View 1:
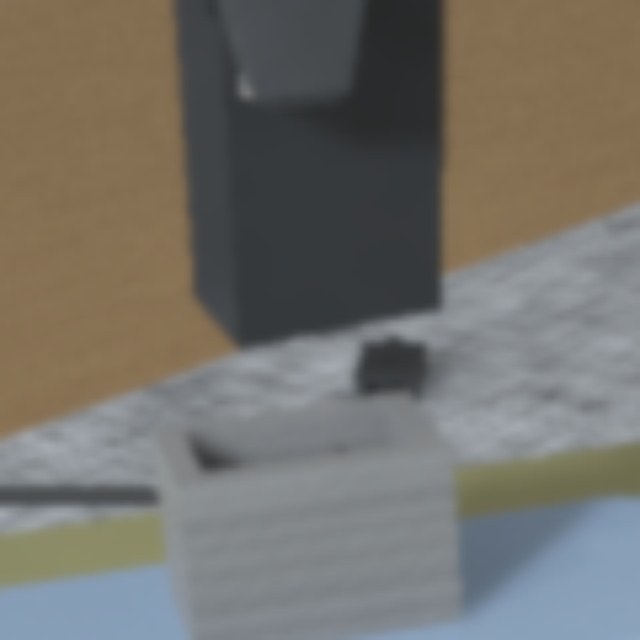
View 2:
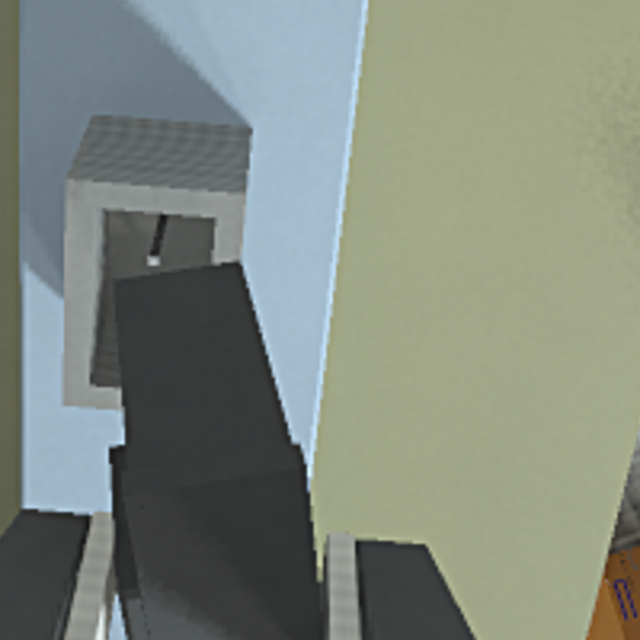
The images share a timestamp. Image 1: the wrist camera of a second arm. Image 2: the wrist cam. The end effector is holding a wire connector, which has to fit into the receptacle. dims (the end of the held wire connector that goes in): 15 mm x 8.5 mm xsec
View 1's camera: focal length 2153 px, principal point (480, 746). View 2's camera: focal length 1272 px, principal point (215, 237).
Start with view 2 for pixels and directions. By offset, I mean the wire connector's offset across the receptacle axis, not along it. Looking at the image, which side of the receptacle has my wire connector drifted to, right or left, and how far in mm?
Right, 3.7 mm

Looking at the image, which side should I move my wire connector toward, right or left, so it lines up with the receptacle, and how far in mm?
Left, 3.7 mm

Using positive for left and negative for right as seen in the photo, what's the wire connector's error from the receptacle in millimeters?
-3.7 mm

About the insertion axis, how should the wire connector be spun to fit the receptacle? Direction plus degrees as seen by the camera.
CW 11°

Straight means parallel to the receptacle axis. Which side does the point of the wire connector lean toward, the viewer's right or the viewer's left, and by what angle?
The viewer's left, 9°

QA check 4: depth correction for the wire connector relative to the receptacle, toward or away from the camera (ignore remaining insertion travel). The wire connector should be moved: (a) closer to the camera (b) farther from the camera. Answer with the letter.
b

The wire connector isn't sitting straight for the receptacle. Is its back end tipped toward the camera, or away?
Toward
